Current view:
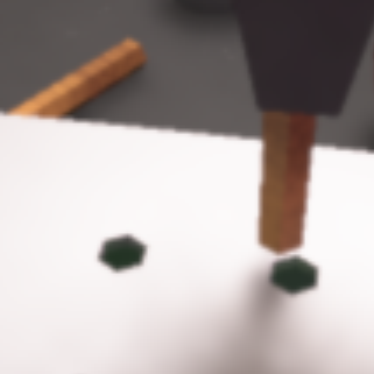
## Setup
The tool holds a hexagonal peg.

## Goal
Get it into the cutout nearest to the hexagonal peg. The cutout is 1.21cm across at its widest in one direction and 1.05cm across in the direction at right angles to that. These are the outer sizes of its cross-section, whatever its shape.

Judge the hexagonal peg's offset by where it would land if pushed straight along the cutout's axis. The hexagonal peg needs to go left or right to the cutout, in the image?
Right
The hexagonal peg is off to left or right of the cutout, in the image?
Left
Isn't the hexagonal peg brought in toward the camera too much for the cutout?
No
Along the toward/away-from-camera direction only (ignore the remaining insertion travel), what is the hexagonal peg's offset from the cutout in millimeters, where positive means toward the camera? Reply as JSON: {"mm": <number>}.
{"mm": -3}
